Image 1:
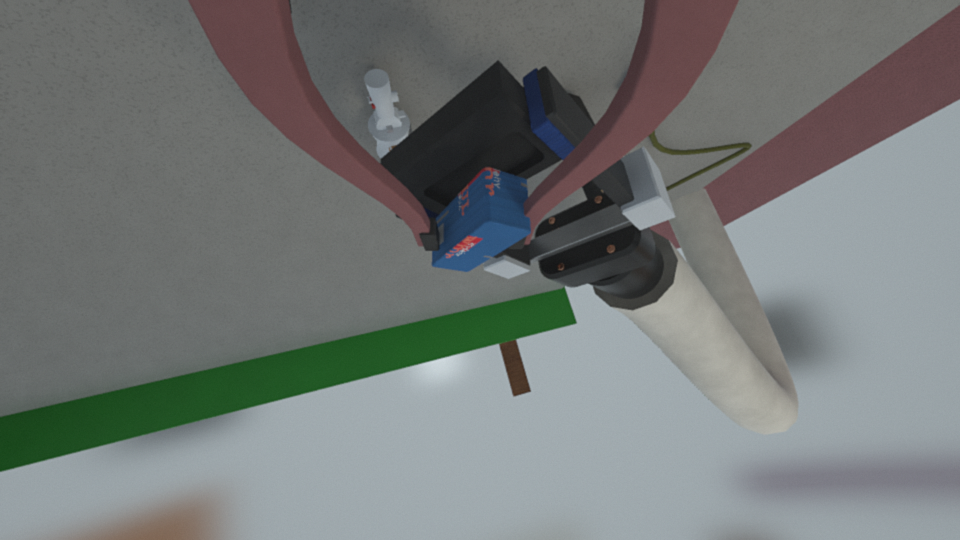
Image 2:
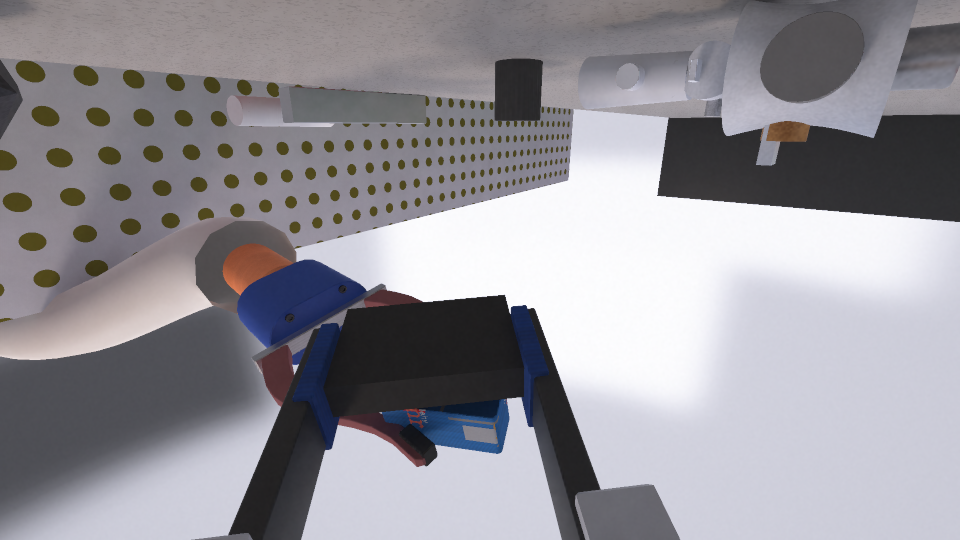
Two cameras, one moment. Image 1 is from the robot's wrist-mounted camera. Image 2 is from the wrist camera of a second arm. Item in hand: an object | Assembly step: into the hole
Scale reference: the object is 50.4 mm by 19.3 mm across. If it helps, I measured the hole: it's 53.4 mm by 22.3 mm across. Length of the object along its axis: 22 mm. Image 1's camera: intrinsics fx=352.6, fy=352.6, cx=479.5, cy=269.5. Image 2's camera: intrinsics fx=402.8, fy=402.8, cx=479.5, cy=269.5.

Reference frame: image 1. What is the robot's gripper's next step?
Tilt the object's rear end 3° right and 4° toward the camera, pivoting on its leading end. Roll it 20° clockwise, as seen from its rear end. Shift the object 4 mm right and 3 mm toward the camera. Then slide it straight in.
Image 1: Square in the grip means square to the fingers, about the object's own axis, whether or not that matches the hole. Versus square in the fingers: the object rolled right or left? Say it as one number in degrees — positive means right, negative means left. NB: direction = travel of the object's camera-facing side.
29
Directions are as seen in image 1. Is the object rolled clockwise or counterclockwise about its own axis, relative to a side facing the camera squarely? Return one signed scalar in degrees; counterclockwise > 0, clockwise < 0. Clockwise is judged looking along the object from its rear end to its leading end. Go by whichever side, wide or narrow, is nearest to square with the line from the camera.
-29
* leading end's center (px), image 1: (474, 203)
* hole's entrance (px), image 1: (480, 176)
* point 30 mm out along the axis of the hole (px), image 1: (486, 237)
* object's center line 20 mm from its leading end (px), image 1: (475, 247)
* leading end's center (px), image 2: (441, 392)
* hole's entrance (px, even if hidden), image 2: (426, 373)
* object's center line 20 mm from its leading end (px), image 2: (449, 424)
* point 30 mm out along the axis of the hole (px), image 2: (434, 422)
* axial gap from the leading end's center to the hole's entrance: 11 mm
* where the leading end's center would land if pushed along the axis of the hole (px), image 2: (438, 372)
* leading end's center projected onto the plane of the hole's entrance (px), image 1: (472, 181)
